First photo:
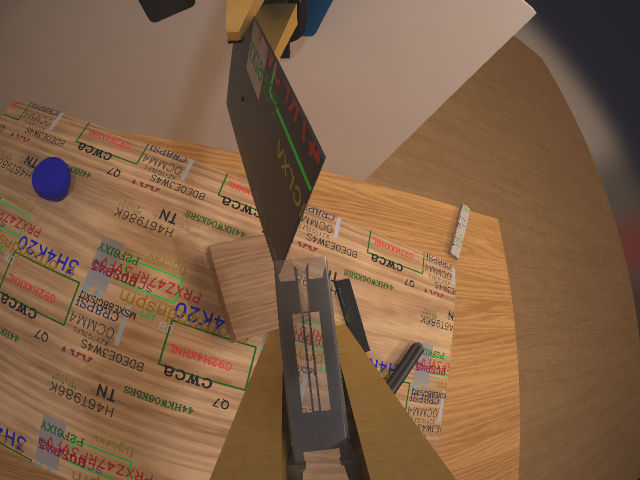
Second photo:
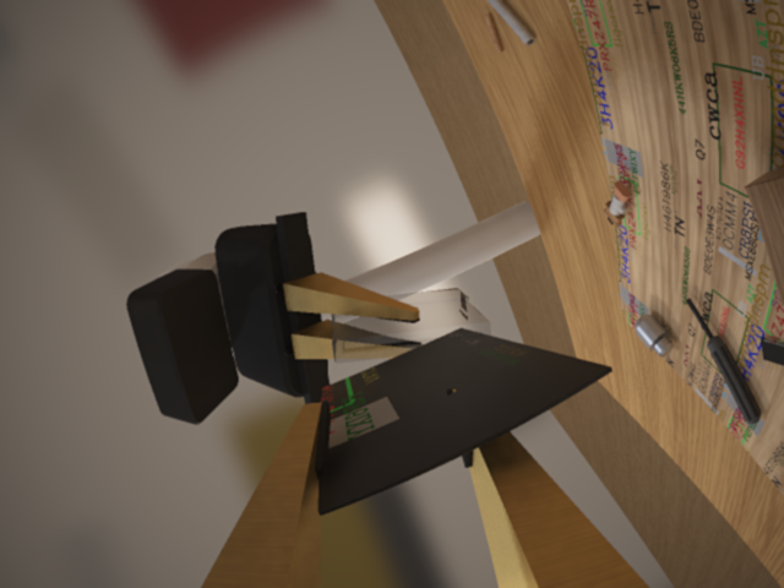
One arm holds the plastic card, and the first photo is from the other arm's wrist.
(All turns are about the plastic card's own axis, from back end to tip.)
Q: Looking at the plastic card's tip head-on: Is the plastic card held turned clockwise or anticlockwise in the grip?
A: clockwise

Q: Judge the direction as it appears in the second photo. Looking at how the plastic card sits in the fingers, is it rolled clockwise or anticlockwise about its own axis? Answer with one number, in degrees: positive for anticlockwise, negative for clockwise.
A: 17

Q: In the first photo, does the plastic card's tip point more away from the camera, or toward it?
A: toward
